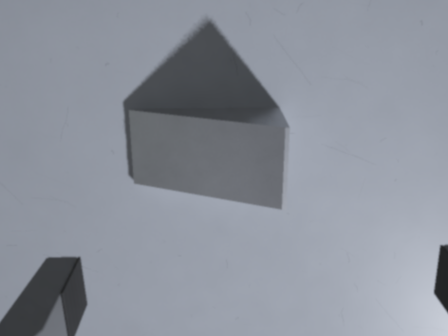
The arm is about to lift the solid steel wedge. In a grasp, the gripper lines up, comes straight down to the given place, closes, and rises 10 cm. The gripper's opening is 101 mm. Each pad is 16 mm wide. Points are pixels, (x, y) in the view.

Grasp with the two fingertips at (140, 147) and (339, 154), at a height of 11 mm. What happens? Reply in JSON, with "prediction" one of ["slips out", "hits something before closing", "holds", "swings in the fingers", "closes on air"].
{"prediction": "slips out"}
